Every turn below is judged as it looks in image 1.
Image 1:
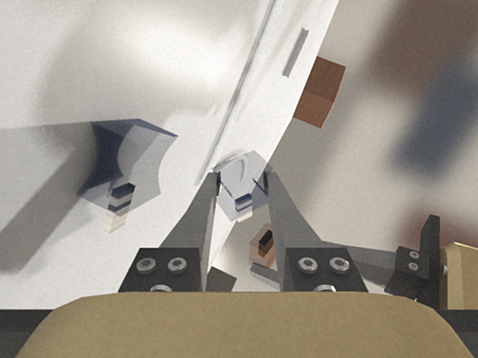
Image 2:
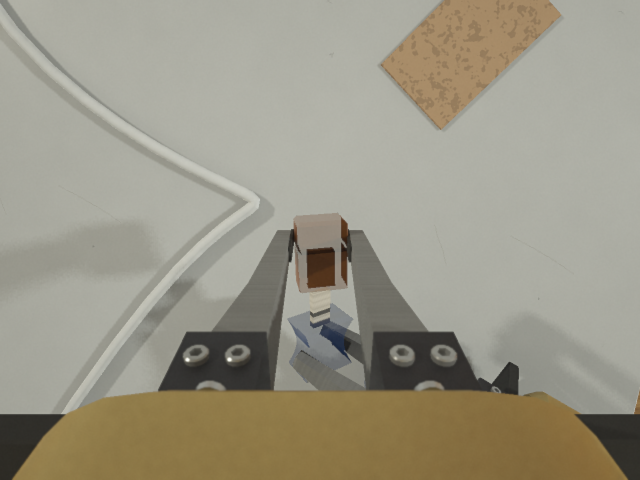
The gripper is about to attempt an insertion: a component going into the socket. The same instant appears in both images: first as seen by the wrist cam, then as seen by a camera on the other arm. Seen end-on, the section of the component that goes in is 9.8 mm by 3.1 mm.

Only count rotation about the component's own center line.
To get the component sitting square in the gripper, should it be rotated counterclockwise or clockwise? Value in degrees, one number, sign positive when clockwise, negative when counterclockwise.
31

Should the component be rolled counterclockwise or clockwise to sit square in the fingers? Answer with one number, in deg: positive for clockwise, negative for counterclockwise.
31
